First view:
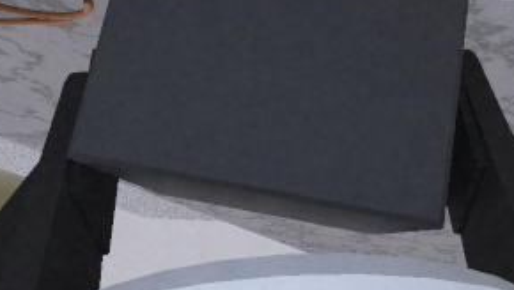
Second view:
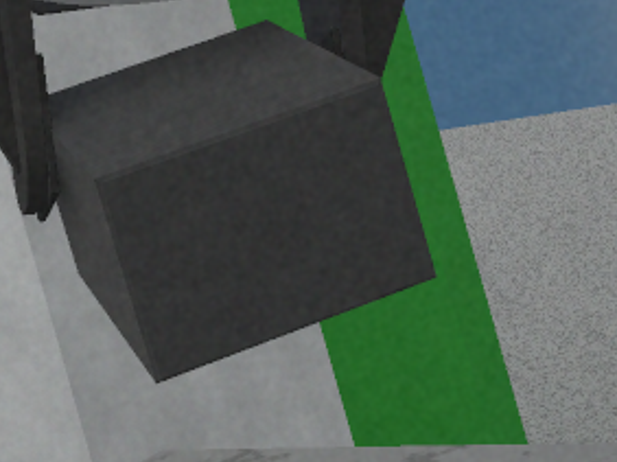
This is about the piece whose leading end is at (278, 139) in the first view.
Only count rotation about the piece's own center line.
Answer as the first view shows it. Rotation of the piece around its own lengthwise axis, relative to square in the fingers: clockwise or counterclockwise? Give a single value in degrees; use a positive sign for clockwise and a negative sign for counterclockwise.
13.8
